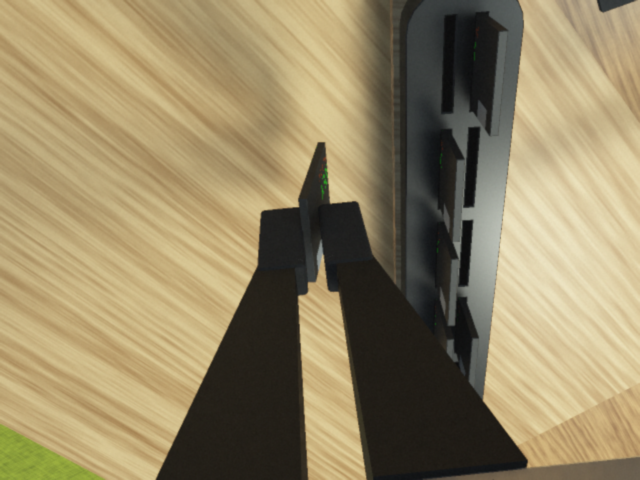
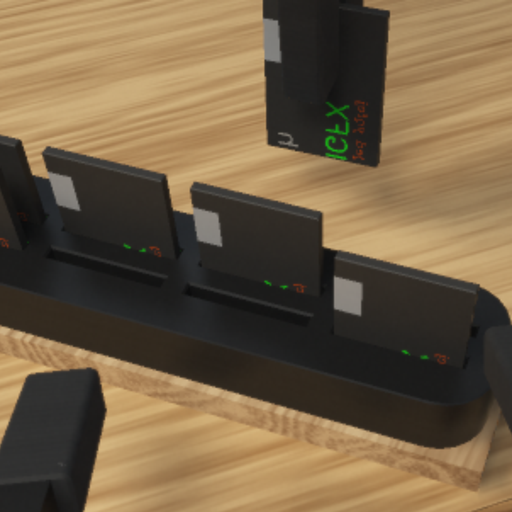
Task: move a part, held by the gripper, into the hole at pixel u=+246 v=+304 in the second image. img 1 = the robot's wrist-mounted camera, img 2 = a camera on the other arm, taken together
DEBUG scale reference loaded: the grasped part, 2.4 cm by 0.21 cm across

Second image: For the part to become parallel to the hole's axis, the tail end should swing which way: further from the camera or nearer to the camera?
Nearer

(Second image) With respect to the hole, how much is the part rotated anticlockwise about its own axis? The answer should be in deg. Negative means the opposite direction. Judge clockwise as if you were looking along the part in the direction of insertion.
-0.3

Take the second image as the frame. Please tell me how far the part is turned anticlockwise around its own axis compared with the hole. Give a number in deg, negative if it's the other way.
-0.3

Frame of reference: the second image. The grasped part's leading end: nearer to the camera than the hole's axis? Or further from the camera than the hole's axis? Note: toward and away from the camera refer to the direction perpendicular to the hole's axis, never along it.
Further

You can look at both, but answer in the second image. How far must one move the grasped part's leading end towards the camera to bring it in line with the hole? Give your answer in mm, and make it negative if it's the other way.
38.5

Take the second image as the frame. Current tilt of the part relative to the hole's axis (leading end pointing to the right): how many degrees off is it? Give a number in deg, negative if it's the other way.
-1.5
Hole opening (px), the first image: (471, 169)
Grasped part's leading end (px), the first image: (324, 180)
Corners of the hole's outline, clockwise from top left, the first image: (469, 128), (478, 127), (473, 206), (464, 206)
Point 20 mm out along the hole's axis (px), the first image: (488, 202)
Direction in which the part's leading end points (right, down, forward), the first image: [0.14, -0.56, 0.82]
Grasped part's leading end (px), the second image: (322, 154)
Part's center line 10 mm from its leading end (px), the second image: (323, 110)
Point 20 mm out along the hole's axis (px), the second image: (238, 225)
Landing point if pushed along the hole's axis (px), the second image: (322, 159)
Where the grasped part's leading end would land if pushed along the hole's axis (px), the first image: (324, 178)

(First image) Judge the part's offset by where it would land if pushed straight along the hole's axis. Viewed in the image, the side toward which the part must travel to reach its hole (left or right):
Right

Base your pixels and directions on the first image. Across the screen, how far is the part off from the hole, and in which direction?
40.8 mm to the left
